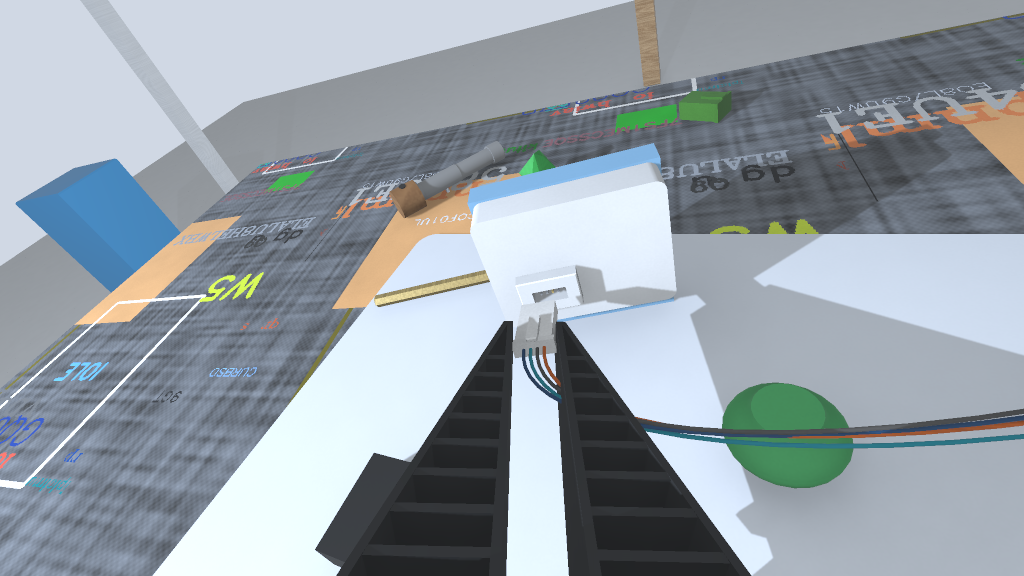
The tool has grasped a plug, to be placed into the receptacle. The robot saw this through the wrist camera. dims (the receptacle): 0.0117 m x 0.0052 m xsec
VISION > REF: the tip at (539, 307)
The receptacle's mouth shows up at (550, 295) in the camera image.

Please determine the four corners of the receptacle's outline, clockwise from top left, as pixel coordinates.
(531, 293), (565, 286), (568, 297), (535, 304)
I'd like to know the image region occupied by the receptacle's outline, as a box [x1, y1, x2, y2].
[531, 286, 568, 304]
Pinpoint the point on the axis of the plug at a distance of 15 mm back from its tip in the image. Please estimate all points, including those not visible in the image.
(535, 335)
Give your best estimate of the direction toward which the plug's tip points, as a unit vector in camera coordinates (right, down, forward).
[0.13, -0.52, 0.85]
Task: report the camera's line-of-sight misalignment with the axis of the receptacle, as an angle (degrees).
42
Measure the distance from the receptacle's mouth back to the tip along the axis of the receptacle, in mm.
9.7
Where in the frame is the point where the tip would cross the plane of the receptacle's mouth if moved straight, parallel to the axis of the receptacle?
(539, 288)
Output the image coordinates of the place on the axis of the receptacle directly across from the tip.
(551, 315)
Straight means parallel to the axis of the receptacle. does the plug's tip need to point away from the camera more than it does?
no
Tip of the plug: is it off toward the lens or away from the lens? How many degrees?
Away from the lens, 10°
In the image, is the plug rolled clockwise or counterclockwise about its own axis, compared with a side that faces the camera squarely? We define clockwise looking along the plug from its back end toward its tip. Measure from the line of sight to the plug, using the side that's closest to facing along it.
Counterclockwise
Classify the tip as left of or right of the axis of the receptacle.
Left
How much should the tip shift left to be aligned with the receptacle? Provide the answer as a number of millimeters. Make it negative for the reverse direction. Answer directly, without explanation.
-3.6
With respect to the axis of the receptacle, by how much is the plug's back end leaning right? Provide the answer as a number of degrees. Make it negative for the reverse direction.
-5
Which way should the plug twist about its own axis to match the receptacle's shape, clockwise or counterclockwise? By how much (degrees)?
0 degrees
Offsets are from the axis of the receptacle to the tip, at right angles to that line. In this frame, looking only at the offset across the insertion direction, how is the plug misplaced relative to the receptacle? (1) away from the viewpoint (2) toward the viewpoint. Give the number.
2
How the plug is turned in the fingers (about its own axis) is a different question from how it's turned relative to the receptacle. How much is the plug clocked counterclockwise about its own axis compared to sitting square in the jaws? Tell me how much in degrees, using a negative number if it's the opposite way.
15
